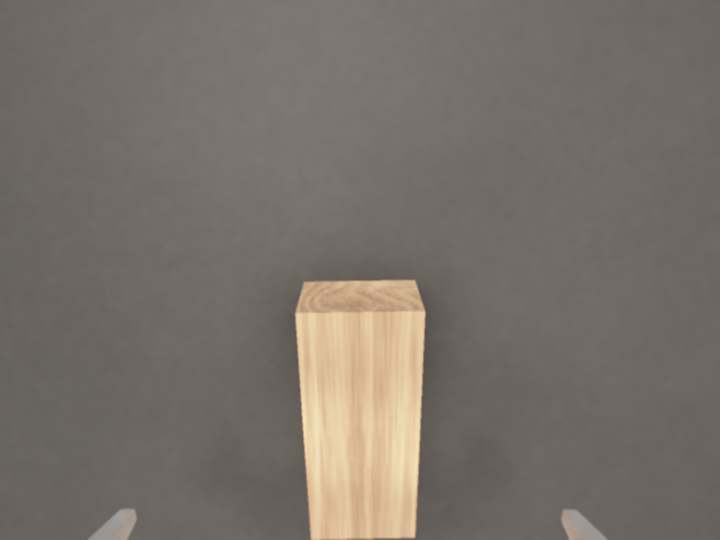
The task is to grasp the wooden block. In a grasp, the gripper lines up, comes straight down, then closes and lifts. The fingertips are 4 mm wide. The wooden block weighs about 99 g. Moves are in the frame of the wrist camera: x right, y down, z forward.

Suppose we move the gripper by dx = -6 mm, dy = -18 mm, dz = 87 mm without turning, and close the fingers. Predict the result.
It's held firmly, and lifts cleanly.

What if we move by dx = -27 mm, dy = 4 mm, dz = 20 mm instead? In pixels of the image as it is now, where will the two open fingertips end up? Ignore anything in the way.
(78, 489) and (441, 490)

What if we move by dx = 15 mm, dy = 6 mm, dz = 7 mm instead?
(205, 521) and (607, 522)
